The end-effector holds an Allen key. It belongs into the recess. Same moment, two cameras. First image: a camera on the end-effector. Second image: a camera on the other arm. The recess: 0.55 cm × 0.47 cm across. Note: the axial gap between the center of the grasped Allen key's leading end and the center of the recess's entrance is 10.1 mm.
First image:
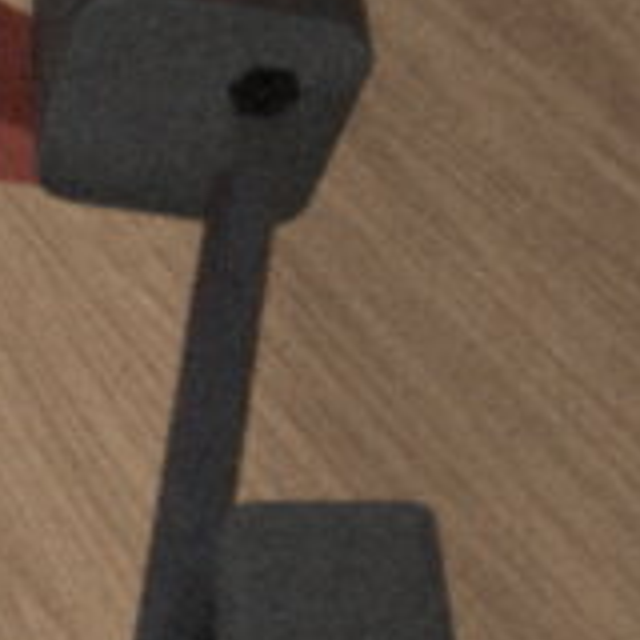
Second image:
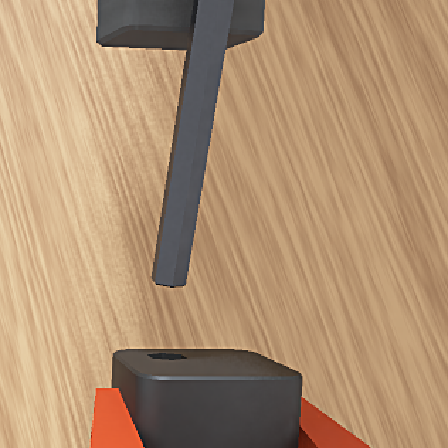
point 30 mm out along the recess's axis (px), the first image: [304, 443]
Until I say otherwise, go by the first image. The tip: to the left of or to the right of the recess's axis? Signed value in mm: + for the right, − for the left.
-2
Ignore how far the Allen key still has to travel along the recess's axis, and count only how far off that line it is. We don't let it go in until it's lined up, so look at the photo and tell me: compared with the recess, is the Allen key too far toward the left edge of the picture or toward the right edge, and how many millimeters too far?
Toward the left edge, 2 mm
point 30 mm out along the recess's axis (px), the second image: [176, 129]
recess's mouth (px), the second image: [166, 356]
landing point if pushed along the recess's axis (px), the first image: [234, 77]
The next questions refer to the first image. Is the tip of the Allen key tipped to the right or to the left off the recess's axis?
right
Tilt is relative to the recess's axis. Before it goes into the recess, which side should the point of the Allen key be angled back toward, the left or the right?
It should be angled back toward the left.
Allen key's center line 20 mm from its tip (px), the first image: [207, 432]
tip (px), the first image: [245, 184]
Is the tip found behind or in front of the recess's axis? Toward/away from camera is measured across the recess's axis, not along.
in front
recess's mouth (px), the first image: [265, 92]
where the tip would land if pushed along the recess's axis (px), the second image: [164, 359]
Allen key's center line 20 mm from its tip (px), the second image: [193, 126]
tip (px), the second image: [167, 283]
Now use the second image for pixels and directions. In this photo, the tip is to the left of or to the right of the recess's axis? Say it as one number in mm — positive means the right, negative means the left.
0
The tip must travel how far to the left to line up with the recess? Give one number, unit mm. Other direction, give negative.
0
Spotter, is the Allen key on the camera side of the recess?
Yes
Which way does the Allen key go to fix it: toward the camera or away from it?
Away from the camera, 3 mm.
